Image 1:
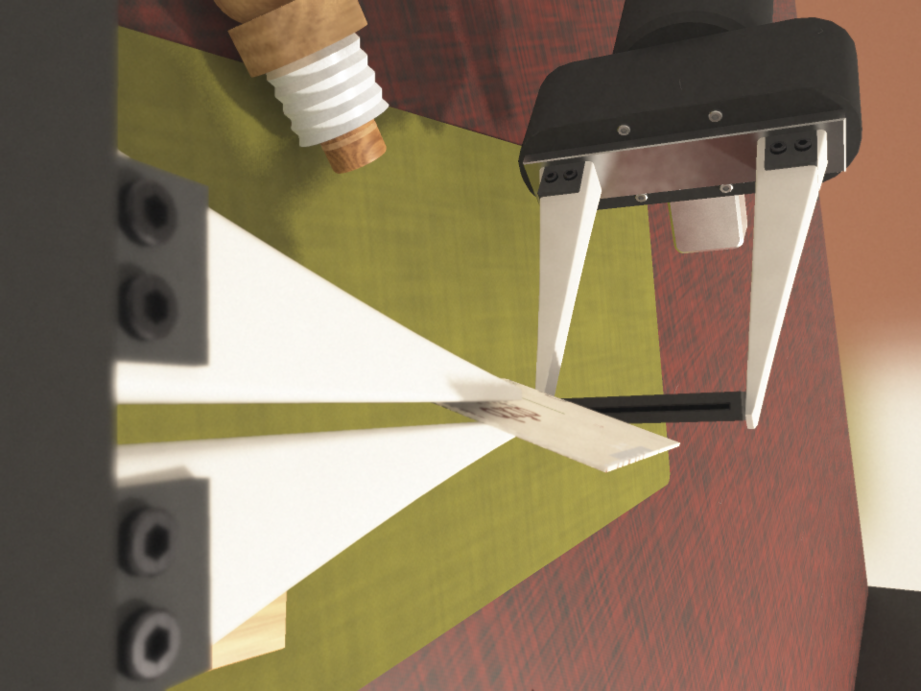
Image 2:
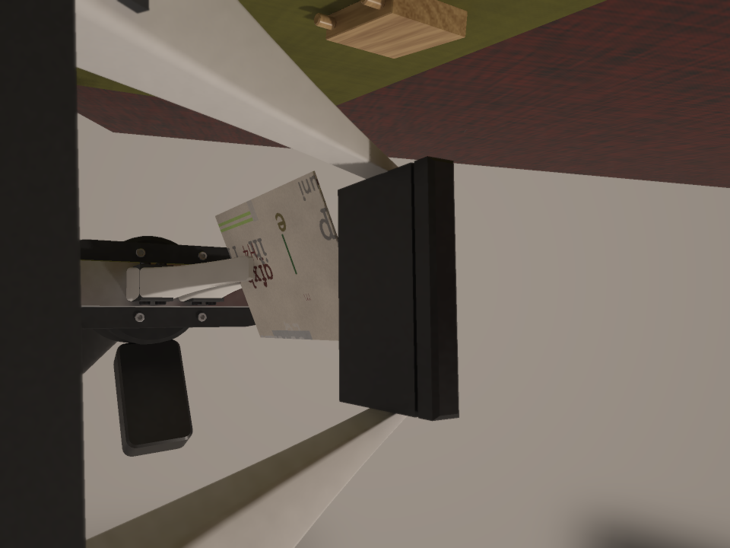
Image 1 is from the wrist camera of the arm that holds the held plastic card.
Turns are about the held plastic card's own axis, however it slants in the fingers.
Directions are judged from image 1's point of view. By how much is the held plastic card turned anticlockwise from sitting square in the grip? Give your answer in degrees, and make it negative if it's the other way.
-22
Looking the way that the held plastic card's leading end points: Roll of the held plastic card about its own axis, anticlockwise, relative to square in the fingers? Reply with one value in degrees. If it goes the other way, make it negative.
-22
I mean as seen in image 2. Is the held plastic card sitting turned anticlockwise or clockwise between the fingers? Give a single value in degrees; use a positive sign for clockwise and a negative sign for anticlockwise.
-22
